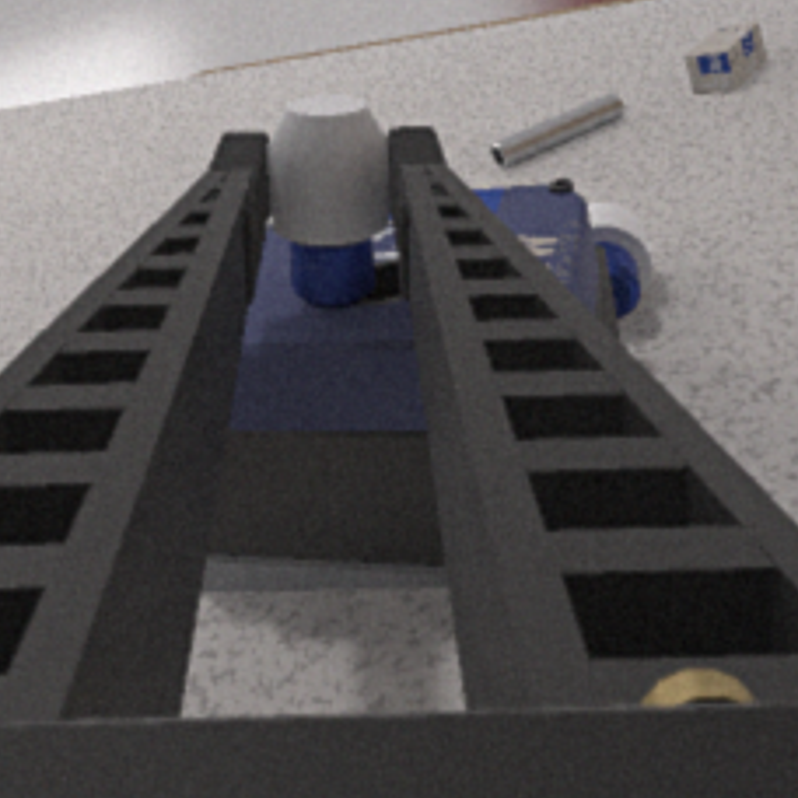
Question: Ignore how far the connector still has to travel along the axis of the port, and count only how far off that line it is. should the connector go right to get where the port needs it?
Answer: yes

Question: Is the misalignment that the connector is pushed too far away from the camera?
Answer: No

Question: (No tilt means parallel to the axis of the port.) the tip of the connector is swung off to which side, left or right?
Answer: left

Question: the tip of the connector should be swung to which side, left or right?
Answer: right

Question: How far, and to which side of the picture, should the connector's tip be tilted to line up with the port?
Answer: 9.8° to the right
